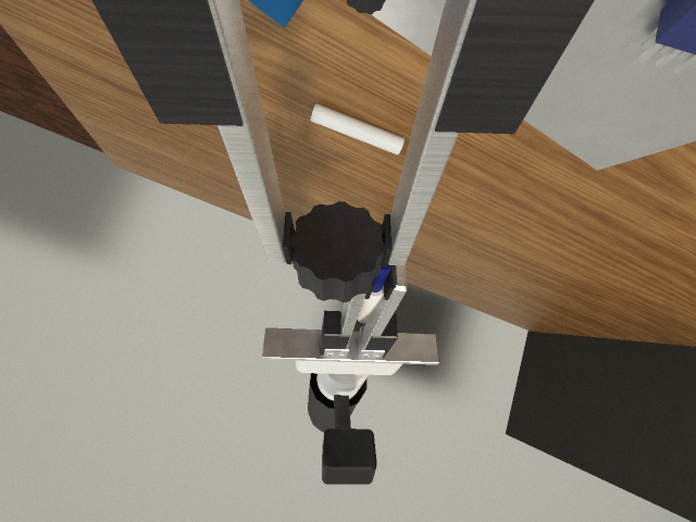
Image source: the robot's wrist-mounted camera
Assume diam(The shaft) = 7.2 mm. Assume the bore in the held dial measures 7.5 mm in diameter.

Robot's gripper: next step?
Swing the held dial's back end 11 deg toward the viewer, pivoting on its leading end. Shift the held dial 19 mm to the right and 10 mm away from the viewer. Then slide it straight on.
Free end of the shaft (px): x=384, y=262
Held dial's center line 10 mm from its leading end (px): x=337, y=249
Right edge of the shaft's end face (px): x=392, y=263
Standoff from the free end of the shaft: 14 mm
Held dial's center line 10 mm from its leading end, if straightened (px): x=337, y=254
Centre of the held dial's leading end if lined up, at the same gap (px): x=388, y=251
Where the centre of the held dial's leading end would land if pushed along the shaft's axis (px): x=336, y=273
